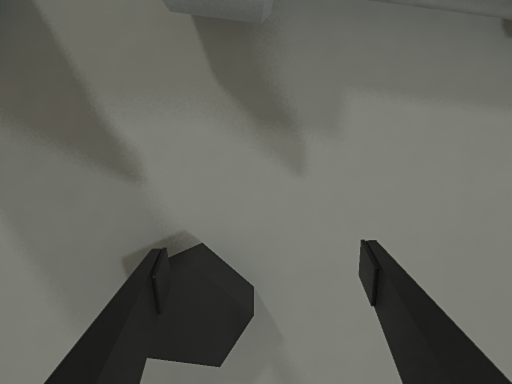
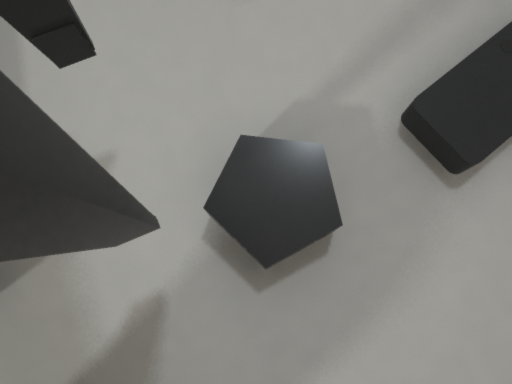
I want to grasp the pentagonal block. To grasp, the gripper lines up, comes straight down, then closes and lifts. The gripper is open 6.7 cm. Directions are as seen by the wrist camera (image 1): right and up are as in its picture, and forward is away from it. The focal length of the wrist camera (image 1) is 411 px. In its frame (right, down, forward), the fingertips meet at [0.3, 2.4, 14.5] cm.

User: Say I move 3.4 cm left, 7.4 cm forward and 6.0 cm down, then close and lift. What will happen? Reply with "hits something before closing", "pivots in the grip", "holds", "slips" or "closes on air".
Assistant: slips

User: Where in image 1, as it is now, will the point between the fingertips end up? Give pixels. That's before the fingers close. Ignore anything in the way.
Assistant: [197, 350]

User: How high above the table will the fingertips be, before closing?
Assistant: 0.6 cm

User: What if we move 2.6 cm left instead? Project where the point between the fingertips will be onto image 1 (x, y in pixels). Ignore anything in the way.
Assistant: [189, 261]

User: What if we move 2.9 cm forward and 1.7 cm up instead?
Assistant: [262, 210]

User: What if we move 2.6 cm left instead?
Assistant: [189, 261]
